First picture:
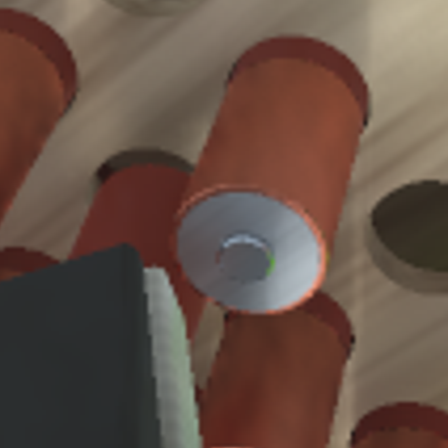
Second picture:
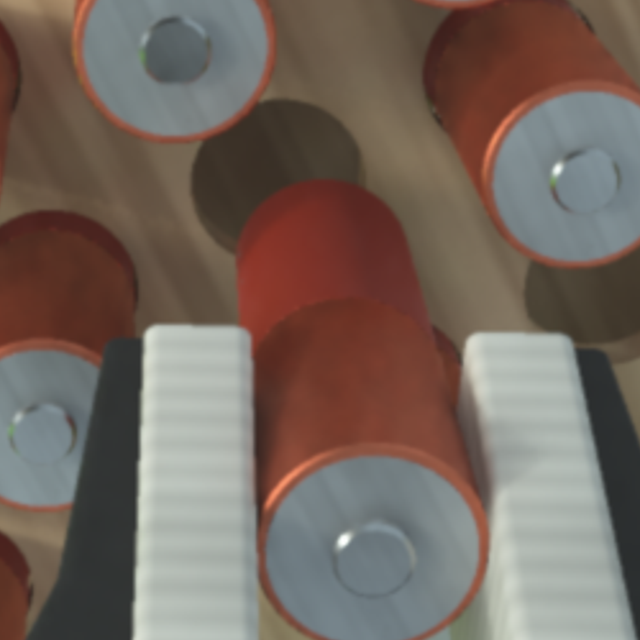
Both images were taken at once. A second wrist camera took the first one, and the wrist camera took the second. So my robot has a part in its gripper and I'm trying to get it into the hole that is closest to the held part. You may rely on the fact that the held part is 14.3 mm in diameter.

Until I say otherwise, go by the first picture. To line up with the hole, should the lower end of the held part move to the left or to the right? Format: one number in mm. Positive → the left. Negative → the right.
1.2
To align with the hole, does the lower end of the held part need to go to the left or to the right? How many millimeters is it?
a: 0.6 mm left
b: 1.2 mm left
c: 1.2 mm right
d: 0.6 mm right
b
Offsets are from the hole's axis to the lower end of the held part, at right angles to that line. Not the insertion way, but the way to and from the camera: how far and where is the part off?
4.8 mm too close to the camera
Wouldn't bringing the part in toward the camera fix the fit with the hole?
No
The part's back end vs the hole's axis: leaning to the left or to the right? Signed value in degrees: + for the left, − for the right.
-1
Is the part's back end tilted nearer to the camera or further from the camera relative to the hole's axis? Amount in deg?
further, 2 degrees
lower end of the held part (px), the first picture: [160, 219]
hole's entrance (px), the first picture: [153, 206]
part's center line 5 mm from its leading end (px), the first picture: [149, 247]
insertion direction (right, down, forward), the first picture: [0.20, -0.55, 0.81]
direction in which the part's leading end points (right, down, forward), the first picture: [0.19, -0.58, 0.79]
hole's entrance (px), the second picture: [278, 183]
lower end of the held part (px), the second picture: [322, 259]
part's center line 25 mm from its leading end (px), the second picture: [343, 383]
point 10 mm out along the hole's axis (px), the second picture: [287, 223]
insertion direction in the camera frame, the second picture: [-0.02, -0.35, 0.94]
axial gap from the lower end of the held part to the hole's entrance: 8.1 mm
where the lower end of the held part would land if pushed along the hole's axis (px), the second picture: [313, 225]
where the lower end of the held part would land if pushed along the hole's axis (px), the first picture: [177, 177]
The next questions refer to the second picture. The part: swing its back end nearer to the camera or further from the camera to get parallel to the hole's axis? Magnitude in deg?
further, 1 degree
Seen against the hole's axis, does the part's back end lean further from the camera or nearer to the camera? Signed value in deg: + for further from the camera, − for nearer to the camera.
-1
